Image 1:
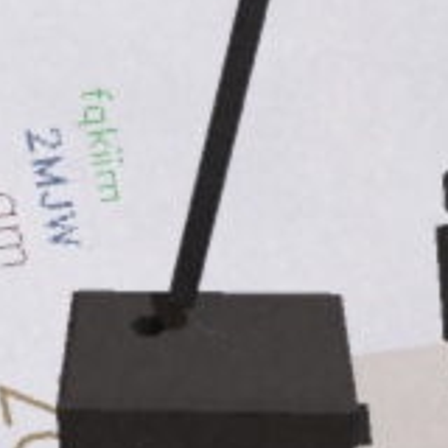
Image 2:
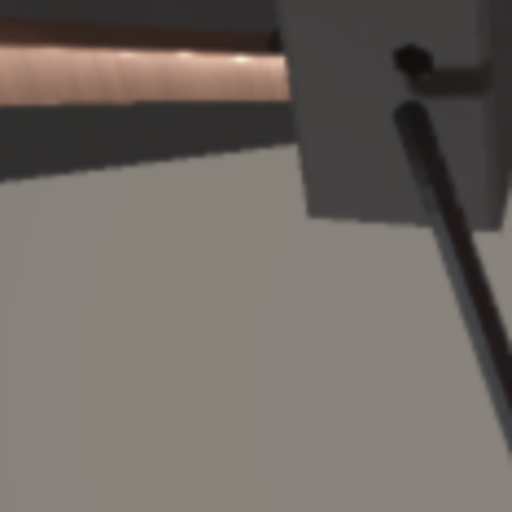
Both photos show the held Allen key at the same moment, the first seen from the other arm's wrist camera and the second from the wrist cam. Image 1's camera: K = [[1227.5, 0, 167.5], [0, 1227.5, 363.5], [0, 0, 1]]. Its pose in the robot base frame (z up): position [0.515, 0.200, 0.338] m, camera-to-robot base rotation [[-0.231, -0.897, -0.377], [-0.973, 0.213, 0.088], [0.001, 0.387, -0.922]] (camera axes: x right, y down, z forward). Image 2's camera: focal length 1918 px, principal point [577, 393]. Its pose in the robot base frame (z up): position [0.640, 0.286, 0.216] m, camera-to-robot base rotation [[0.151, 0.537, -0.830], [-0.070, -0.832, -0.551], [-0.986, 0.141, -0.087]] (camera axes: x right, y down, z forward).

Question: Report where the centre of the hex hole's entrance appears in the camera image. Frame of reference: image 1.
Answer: [148, 325]

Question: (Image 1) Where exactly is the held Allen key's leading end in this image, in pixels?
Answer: [180, 305]

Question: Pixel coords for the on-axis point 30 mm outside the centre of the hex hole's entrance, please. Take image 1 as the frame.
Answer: [145, 74]

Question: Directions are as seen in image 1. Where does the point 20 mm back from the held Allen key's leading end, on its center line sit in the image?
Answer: [224, 123]

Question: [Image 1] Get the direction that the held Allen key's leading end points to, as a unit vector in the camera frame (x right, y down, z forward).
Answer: [-0.23, 0.94, 0.24]

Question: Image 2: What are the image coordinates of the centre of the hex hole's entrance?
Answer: [413, 61]

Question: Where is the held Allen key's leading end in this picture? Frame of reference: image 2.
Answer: [408, 109]

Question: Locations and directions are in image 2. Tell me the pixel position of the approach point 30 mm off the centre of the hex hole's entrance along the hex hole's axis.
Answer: [348, 276]

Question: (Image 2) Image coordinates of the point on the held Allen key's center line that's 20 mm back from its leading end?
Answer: [467, 275]

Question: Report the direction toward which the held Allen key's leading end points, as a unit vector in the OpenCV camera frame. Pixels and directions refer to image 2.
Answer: [-0.31, -0.82, 0.48]

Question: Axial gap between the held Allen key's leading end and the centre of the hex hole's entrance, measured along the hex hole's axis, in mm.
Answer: 2.9 mm

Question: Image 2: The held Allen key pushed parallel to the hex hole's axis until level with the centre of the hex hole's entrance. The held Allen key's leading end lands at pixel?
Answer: [414, 90]

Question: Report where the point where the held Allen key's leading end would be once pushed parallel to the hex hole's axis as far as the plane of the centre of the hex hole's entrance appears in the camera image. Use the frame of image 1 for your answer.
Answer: [180, 326]

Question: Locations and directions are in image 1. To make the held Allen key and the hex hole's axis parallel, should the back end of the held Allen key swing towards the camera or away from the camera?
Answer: Towards

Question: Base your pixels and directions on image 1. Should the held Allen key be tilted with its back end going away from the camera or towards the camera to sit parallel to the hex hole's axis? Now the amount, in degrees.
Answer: 25° towards

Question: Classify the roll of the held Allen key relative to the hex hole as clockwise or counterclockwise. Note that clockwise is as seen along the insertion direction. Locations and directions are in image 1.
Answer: Counterclockwise

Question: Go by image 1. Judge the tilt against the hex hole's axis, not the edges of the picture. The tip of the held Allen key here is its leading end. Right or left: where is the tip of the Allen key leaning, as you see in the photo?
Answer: left

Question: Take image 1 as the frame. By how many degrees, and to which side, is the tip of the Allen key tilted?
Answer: 13° to the left
